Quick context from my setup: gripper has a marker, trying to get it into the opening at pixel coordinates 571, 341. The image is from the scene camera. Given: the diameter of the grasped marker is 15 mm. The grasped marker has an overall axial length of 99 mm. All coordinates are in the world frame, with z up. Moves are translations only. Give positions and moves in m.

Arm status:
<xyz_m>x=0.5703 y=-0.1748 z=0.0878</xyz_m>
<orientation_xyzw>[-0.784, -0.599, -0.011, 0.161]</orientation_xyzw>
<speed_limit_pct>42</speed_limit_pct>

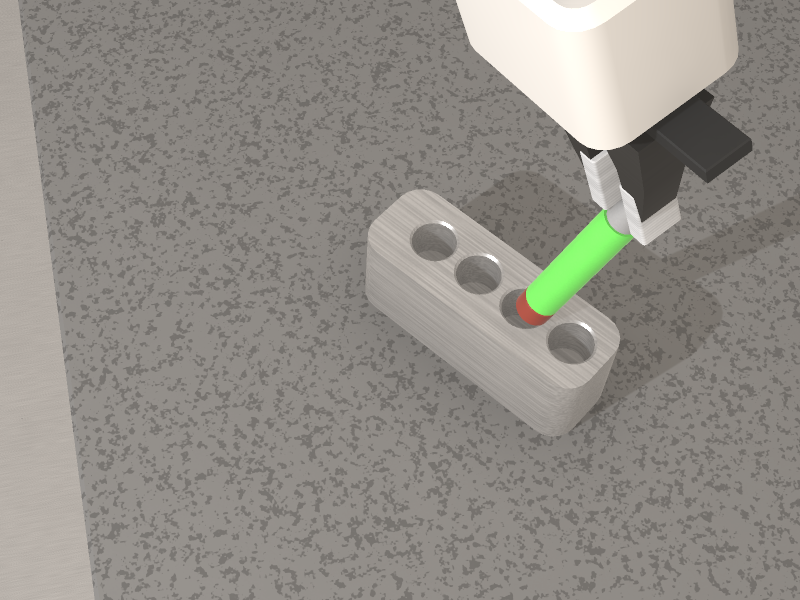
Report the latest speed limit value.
42%
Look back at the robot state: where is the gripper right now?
x=0.5703 y=-0.1748 z=0.0878
